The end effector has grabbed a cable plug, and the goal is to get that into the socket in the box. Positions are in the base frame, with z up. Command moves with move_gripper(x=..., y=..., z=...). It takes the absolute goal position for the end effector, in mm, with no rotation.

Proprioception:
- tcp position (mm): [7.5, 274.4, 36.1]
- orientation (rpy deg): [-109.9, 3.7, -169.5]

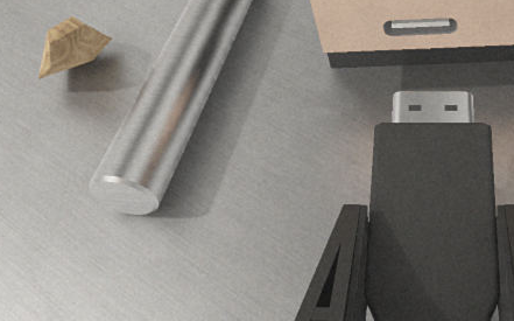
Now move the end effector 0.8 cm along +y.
move_gripper(x=7.5, y=282.4, z=36.1)

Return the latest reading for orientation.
[-109.9, 3.7, -169.5]
